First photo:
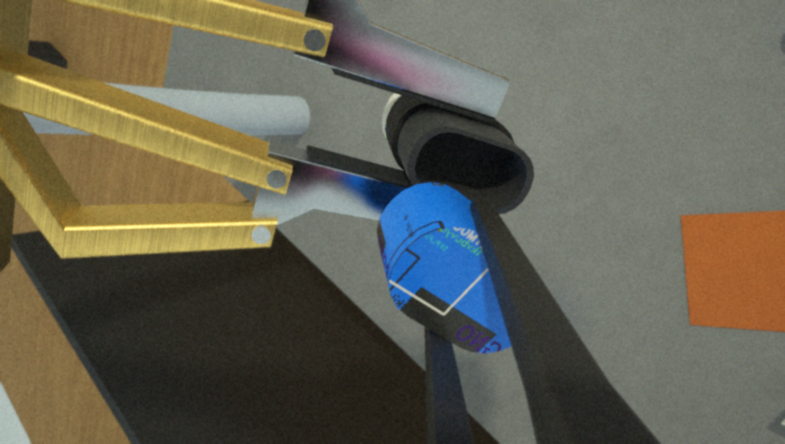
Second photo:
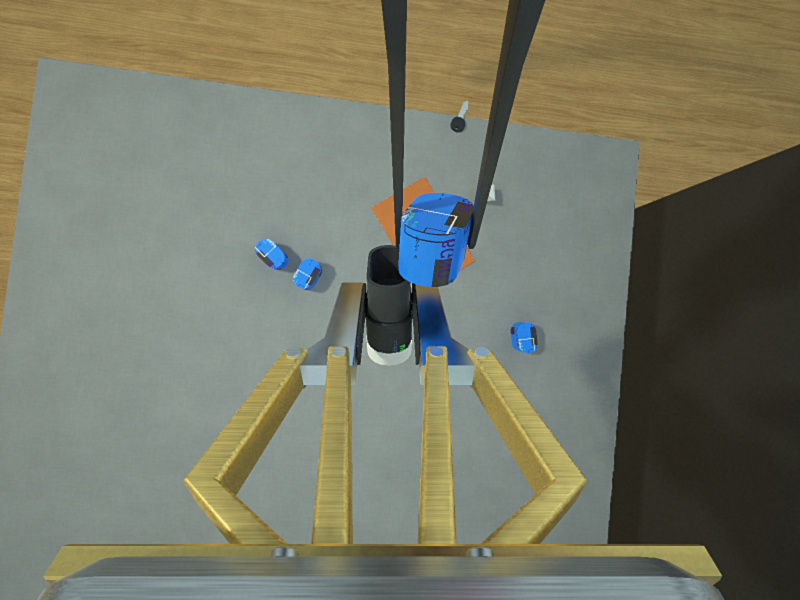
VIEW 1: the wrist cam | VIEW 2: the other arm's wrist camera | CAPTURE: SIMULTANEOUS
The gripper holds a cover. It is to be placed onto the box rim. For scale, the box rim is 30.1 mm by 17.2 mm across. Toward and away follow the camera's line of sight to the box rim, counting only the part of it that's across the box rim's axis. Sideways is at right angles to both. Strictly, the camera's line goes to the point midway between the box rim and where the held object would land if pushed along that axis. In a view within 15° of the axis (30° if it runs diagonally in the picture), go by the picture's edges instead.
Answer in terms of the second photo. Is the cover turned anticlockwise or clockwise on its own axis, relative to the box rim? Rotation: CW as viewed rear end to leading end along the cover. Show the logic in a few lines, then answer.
Across its leading end, its midline runs from (405, 255) to (460, 268)
Matched to the box rim, that would run from (404, 260) to (461, 262)
So it's rolled about 20° clockwise
Answer: Clockwise
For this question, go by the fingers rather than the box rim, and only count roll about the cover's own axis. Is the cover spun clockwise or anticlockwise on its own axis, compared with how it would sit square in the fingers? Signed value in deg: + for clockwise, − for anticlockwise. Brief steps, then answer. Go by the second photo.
Across its leading end, its midline runs from (405, 255) to (460, 268)
Square in the fingers, that would run from (404, 260) to (461, 262)
So it's rolled about 20° clockwise
Answer: 20
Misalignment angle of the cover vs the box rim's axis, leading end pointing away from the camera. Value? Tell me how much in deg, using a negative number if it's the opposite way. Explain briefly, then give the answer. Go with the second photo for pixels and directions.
Leading end at (432, 261)
20 mm back along its center line: (438, 215)
If it were straight, that would be at (436, 216)
The difference has a component of 1.2 px further from the camera
At about 1.3 px/mm, that's 1.2 / 1.3 = 0.9 mm
Its rear end leans asin(0.9 / 20) = 3° that way, so its leading end points nearer to the camera
Answer: -3
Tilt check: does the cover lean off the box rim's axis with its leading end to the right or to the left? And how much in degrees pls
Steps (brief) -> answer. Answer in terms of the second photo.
Leading end at (432, 261)
20 mm back along its center line: (438, 215)
If it were straight, that would be at (436, 216)
The difference has a component of 2.3 px to the right
At about 2.73 px/mm, that's 2.3 / 2.73 = 0.8 mm
Its rear end leans asin(0.8 / 20) = 2° that way, so its leading end points to the left
Answer: Left, 2°
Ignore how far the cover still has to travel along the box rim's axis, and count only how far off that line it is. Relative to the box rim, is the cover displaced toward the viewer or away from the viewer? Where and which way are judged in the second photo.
Away from the viewer
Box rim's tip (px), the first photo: (471, 172)
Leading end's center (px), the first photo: (446, 242)
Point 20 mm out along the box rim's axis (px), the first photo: (496, 206)
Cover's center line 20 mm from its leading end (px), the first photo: (468, 290)
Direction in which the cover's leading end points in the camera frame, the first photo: [-0.14, -0.46, 0.88]
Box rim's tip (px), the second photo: (388, 265)
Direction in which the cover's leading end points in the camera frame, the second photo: [-0.04, 0.78, 0.62]
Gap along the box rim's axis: 1.2 mm
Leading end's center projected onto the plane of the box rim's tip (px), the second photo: (432, 264)
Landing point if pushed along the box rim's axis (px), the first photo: (445, 240)
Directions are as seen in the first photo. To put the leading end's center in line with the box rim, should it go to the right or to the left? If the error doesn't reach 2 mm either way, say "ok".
Right
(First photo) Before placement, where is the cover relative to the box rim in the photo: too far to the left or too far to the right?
It's too far to the left.
